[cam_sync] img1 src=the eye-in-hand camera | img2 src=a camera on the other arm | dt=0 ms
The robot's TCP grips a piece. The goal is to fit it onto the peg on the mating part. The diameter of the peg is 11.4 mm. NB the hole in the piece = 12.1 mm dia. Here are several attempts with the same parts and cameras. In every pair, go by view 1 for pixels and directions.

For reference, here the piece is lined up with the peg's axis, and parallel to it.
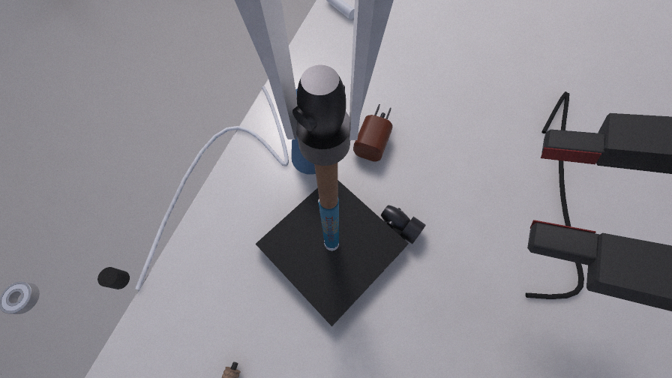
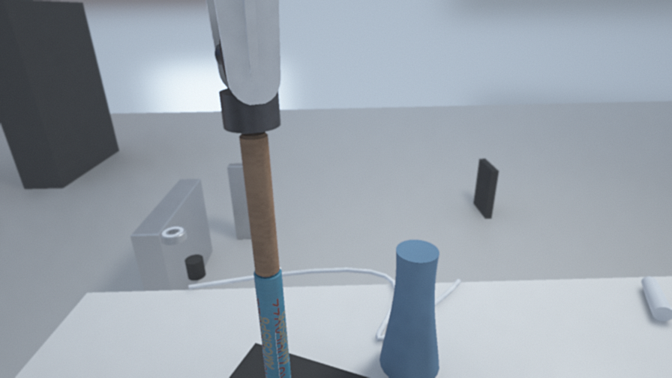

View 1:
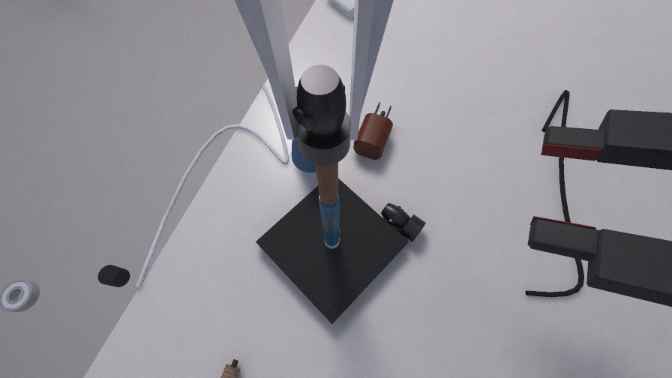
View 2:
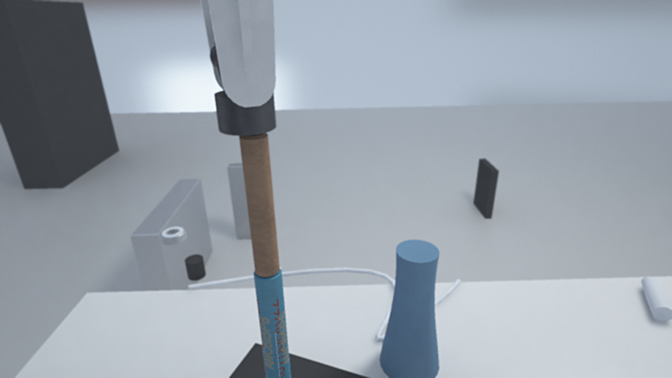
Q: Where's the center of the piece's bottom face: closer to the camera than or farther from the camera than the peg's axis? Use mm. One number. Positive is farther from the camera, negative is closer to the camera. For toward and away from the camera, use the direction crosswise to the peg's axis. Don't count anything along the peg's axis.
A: -2
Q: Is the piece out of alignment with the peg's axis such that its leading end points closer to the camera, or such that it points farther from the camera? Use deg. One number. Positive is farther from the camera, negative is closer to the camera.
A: 0
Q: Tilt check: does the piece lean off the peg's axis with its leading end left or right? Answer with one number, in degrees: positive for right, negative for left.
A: 0
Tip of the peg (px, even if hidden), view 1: (325, 142)
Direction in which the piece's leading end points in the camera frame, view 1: [0.01, 0.39, 0.92]

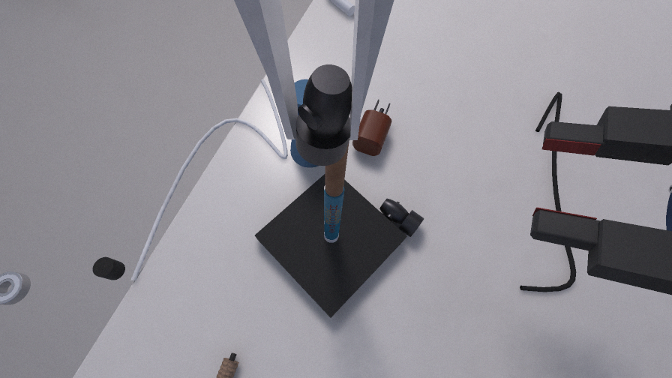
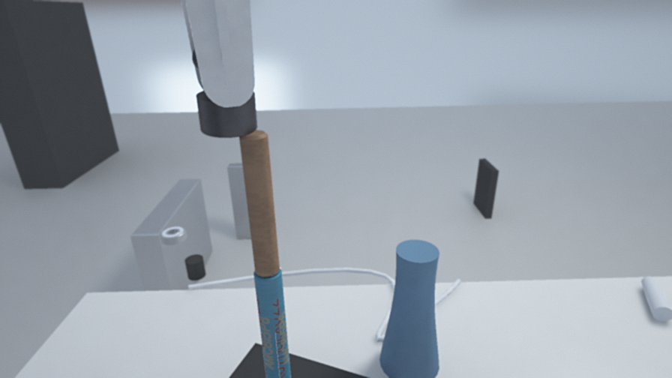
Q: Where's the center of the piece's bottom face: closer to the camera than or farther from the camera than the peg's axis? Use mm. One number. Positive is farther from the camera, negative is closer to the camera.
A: -8
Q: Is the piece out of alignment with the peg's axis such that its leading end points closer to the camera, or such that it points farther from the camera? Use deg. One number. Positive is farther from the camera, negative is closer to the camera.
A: -1
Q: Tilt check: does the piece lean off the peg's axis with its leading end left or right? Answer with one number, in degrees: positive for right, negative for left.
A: -5
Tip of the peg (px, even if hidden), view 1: (337, 129)
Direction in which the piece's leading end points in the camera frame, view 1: [-0.12, 0.40, 0.91]

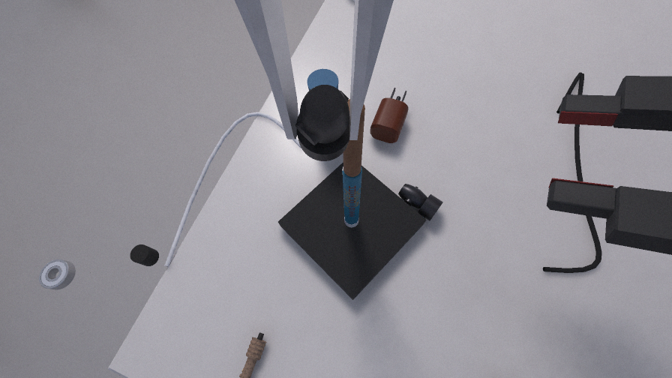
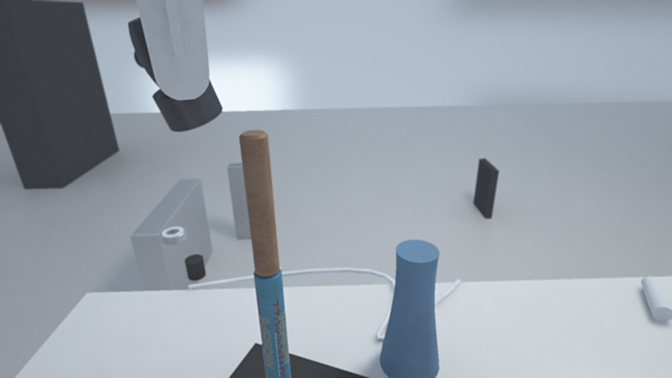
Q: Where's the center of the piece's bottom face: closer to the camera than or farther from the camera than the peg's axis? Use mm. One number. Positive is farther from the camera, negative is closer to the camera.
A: -19
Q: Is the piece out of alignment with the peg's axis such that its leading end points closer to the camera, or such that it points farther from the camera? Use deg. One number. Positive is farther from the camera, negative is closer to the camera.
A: 17
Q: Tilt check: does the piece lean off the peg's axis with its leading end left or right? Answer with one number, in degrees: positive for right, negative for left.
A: -4
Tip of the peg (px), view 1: (353, 106)
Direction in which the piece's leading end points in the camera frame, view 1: [-0.05, 0.10, 0.99]

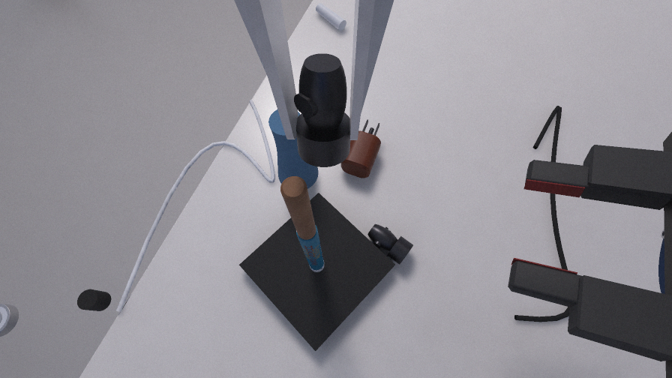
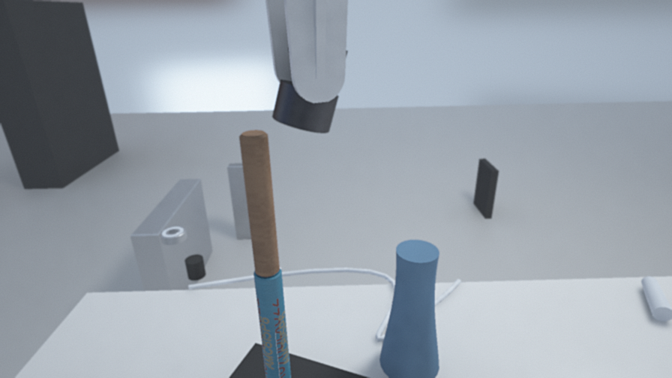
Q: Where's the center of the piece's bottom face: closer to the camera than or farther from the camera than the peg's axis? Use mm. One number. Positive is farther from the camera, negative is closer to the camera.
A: 13
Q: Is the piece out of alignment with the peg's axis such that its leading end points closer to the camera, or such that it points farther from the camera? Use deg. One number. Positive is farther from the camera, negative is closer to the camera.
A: -17
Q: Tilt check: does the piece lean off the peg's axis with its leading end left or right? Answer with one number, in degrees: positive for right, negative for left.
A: -4
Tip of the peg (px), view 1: (293, 187)
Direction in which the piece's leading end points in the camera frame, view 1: [-0.01, 0.65, 0.76]

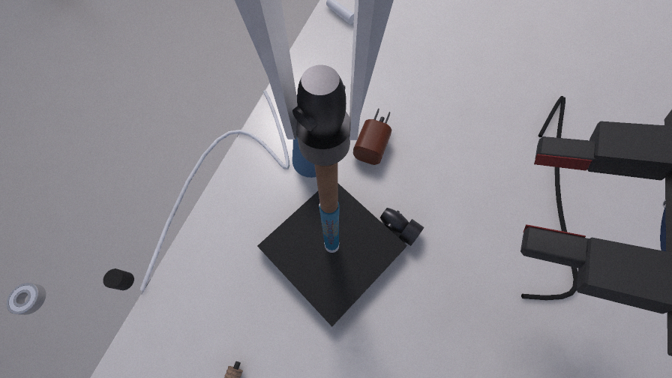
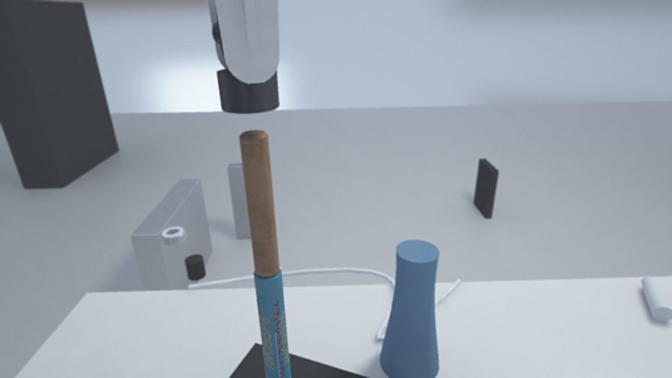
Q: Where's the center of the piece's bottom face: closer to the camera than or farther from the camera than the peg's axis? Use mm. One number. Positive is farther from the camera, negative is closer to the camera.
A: 0
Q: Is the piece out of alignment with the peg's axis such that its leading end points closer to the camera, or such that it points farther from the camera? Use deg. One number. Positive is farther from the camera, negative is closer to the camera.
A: 0
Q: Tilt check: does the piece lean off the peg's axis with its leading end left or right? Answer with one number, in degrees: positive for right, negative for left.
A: 0
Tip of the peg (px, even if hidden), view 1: (325, 155)
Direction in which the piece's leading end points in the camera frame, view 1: [0.00, 0.39, 0.92]
